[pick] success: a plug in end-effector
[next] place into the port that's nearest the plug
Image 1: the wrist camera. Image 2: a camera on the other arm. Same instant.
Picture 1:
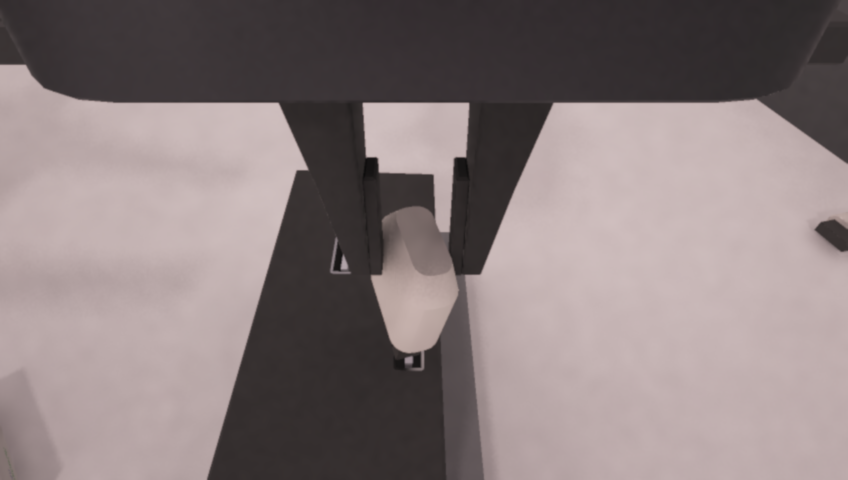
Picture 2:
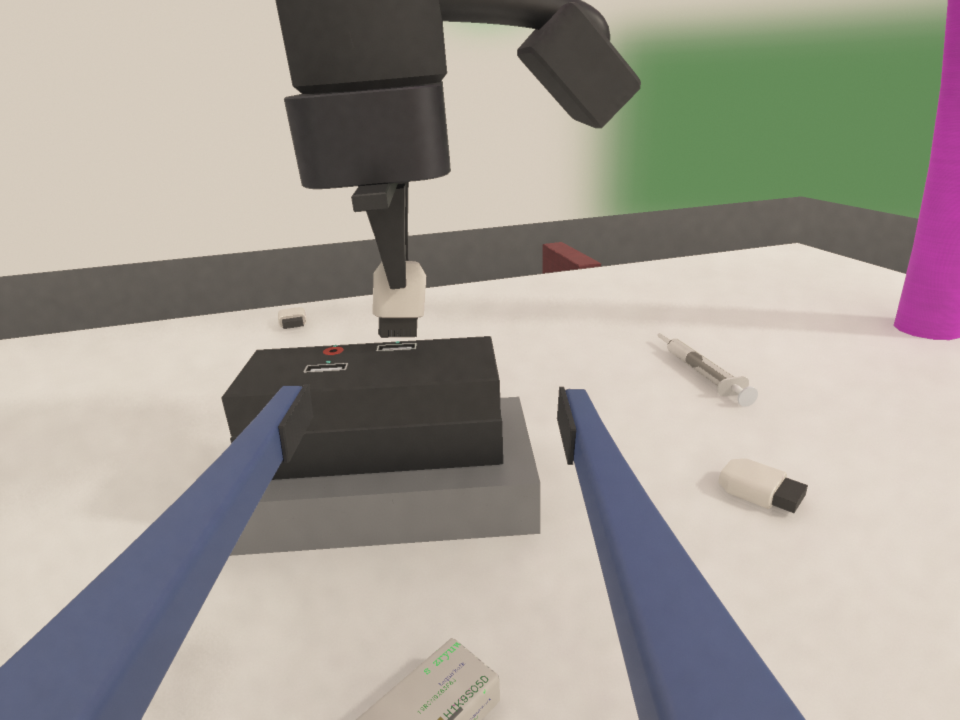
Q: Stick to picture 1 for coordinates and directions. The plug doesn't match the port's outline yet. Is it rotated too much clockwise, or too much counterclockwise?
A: It's rotated too much counterclockwise.

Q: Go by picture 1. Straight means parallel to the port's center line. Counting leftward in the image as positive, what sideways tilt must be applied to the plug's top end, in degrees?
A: 8°

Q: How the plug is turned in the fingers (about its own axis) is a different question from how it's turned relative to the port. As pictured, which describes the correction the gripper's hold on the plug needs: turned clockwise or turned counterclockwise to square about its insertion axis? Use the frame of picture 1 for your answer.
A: It needs to be turned clockwise.

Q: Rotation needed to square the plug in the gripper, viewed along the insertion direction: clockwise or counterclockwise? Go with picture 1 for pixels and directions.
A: Clockwise

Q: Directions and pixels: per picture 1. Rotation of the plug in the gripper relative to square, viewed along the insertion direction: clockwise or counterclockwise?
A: Counterclockwise

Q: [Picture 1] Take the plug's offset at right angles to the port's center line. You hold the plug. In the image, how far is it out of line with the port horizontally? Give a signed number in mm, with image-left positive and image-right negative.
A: +3 mm

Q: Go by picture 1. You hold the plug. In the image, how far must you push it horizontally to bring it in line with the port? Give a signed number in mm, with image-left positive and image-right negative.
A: -3 mm

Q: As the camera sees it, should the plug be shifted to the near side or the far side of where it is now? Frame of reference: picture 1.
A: the far side

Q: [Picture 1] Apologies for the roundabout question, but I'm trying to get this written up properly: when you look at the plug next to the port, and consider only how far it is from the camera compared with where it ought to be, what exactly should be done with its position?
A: Move it farther from the camera

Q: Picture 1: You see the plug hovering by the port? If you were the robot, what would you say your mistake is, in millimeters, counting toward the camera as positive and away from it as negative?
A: +1 mm

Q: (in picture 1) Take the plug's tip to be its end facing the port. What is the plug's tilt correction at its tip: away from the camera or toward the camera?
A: The tip needs 8° toward the camera.

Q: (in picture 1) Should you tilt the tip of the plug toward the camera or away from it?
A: toward
